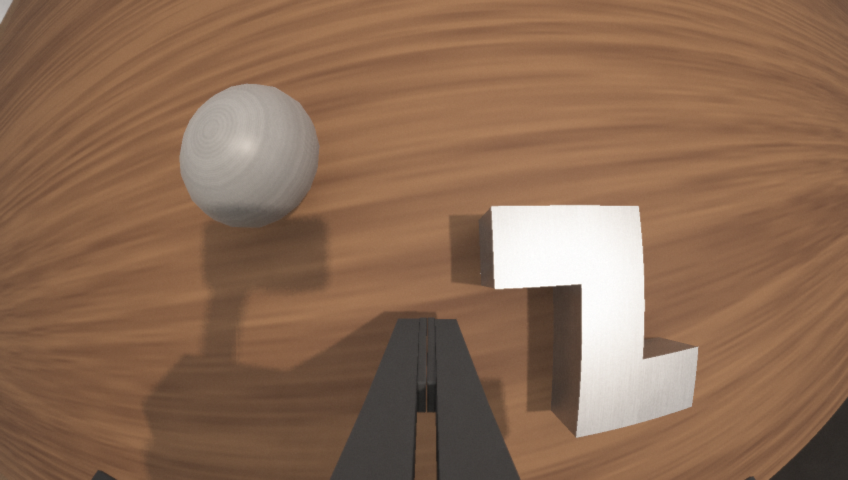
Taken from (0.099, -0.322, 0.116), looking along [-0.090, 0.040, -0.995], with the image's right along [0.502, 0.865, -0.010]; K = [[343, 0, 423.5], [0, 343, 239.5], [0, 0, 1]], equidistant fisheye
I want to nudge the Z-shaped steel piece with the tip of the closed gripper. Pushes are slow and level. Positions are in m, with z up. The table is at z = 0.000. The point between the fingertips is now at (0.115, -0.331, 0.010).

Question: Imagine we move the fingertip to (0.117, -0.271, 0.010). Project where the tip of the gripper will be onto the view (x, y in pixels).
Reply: (583, 240)

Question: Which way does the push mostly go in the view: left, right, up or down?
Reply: right

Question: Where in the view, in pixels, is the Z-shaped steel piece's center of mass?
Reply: (596, 319)

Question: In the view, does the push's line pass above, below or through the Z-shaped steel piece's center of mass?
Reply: Above it

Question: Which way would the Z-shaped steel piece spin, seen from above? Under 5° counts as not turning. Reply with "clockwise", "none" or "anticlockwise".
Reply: clockwise

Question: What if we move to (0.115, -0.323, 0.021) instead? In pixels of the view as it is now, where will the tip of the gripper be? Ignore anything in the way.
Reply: (452, 324)

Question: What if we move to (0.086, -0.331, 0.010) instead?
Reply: (381, 252)

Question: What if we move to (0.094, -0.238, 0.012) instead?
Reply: (618, 140)

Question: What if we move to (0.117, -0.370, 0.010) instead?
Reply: (327, 393)

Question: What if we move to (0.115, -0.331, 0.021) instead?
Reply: (427, 338)
